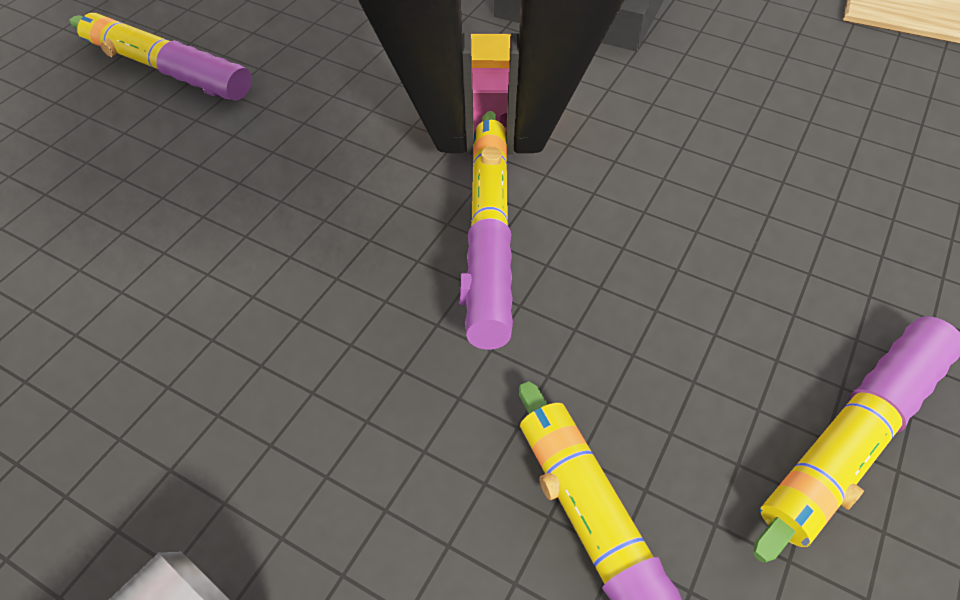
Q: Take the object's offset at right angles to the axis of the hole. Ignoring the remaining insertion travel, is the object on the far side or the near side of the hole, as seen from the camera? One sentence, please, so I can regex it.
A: It is on the near side.
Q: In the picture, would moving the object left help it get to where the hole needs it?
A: No
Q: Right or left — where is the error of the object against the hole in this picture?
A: Left
